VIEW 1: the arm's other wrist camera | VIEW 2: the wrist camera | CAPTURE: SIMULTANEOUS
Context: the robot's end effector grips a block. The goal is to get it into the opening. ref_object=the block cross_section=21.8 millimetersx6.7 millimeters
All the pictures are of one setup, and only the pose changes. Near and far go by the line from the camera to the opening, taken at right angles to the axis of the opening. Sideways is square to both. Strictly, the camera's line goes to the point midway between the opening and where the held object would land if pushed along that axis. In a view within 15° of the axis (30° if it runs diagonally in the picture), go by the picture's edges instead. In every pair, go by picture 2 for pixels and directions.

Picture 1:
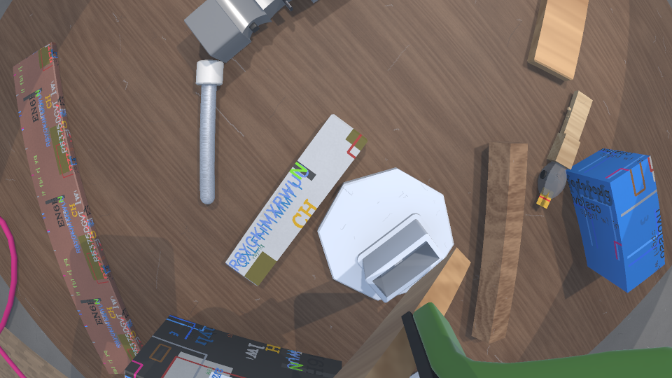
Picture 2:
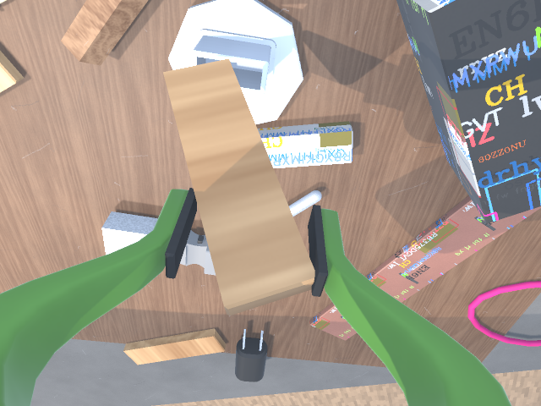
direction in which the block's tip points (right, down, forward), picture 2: [-0.31, -0.81, 0.49]

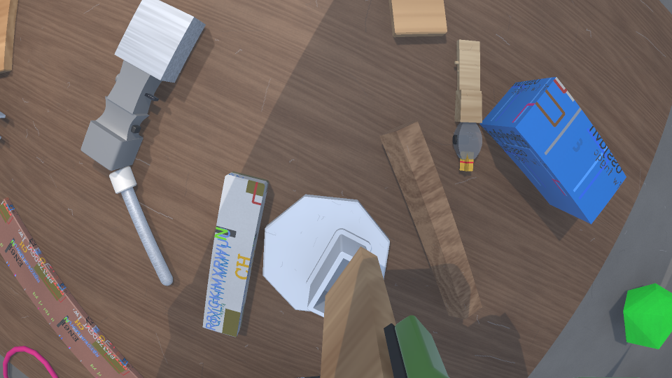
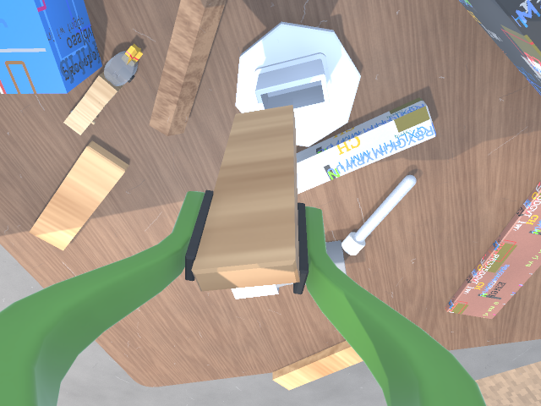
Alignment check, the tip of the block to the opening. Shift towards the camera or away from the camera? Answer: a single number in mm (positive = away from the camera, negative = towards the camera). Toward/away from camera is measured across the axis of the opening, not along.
-4.1
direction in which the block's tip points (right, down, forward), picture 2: [0.04, -0.60, 0.80]
